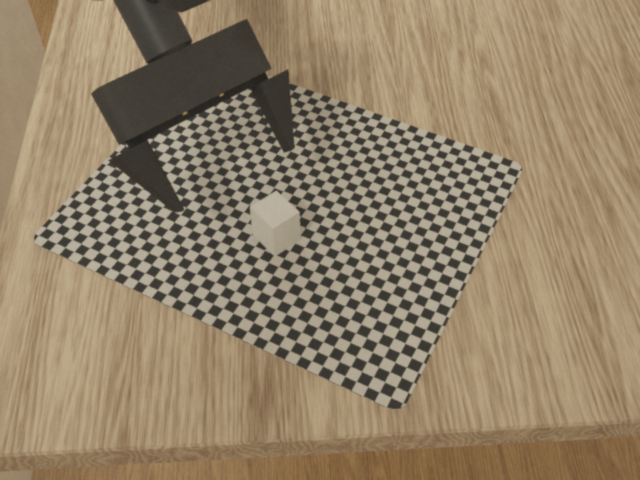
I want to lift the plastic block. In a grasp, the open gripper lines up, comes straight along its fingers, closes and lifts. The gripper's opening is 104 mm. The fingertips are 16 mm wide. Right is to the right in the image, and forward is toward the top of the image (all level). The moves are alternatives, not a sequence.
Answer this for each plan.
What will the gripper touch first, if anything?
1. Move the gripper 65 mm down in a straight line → The table
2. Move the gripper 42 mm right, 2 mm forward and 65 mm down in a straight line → The table
